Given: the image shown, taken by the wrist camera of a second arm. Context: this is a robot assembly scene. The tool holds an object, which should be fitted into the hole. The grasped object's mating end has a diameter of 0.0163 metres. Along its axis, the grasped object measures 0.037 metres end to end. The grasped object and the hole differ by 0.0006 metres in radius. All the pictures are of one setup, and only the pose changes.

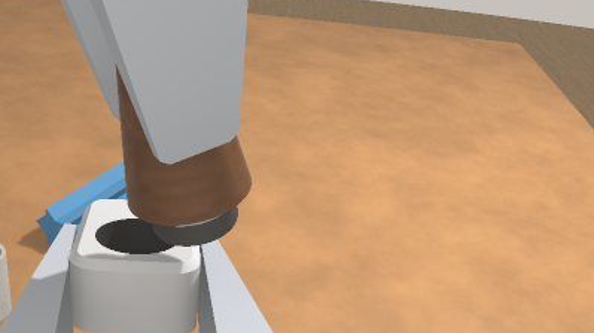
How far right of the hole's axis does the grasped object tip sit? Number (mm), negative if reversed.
11
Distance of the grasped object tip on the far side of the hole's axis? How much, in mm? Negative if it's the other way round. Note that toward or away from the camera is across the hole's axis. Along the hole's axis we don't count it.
-10
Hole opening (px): (137, 235)
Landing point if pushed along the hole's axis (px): (194, 259)

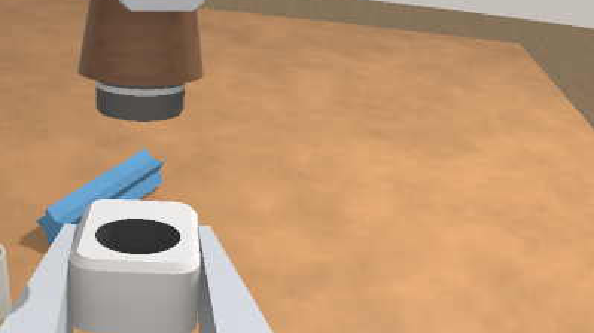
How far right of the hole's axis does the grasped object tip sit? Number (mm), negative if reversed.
0
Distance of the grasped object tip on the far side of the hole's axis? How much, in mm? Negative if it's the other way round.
-5
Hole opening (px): (137, 235)
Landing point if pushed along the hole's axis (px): (136, 246)

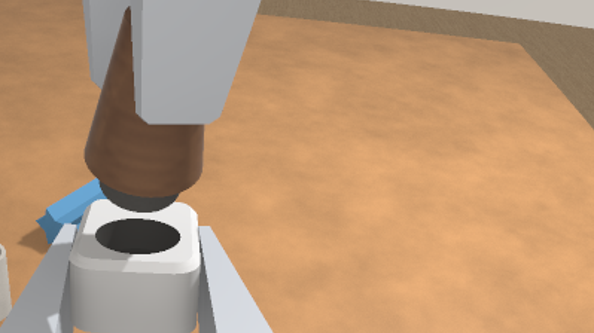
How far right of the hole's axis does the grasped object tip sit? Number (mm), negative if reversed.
0
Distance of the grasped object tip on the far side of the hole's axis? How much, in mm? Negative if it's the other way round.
-1
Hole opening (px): (137, 235)
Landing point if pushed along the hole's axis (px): (137, 236)
